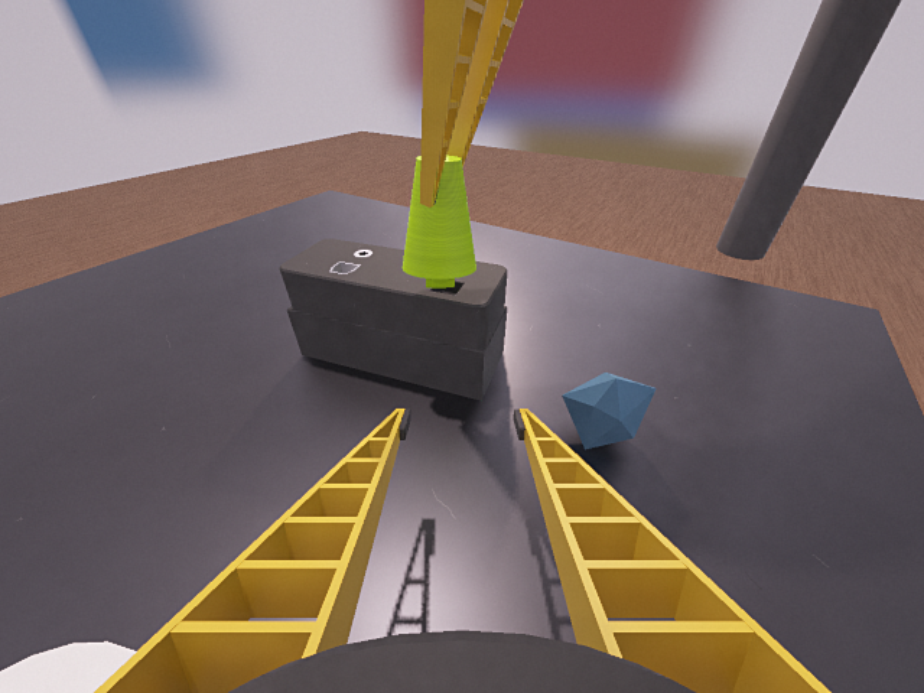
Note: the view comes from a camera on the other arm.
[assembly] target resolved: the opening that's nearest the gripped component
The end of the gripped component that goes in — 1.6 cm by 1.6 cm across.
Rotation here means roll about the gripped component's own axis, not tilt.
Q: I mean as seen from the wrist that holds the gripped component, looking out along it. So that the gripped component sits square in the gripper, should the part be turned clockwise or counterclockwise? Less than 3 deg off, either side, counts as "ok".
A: Clockwise
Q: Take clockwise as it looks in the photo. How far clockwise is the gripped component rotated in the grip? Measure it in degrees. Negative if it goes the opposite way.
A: -23.8
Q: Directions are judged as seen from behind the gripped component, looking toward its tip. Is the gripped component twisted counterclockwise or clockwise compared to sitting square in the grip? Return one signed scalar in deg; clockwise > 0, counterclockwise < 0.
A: -23.8
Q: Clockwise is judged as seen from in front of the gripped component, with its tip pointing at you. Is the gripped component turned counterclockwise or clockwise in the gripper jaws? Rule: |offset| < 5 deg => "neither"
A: Clockwise
